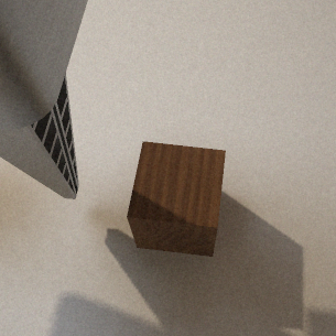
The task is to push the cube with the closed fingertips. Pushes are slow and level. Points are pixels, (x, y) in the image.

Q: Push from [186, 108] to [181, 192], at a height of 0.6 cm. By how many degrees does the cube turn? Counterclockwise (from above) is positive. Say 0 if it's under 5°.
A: 0
